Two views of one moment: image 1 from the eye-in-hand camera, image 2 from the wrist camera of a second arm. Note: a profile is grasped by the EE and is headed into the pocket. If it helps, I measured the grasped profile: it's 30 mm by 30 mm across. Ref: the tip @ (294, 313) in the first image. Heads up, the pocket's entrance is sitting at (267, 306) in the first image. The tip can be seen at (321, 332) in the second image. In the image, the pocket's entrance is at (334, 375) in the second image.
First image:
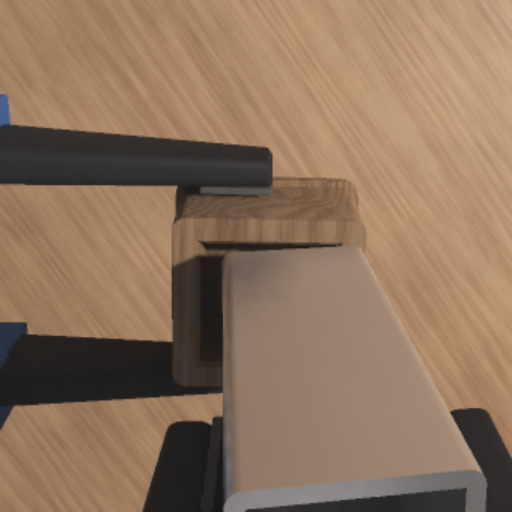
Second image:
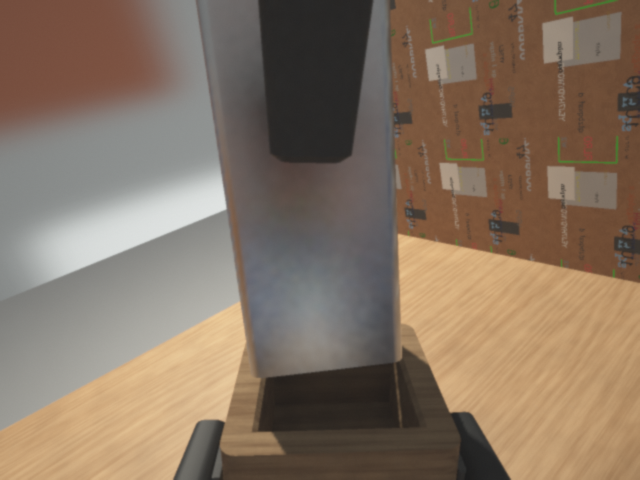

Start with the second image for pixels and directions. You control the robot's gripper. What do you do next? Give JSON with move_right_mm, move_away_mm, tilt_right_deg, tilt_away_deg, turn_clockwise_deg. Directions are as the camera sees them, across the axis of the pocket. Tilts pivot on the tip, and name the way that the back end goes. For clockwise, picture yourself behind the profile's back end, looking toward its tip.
{"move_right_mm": 2.8, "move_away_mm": -5.6, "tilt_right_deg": 4, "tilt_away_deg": -3, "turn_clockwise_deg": 3}
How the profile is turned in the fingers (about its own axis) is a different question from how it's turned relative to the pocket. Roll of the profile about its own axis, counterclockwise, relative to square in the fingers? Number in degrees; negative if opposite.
-1
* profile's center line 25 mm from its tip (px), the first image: (309, 379)
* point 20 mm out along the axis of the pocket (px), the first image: (269, 359)
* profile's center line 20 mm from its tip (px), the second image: (313, 248)
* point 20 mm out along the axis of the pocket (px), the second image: (334, 292)
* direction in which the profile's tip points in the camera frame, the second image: [0.08, 0.96, 0.28]
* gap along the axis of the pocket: 7.3 mm
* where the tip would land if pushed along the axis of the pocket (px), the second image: (322, 360)
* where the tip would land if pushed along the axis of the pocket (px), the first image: (292, 296)
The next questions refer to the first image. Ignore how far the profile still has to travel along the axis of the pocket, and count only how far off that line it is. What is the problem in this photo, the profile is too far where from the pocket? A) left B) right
B
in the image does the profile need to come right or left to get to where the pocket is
left
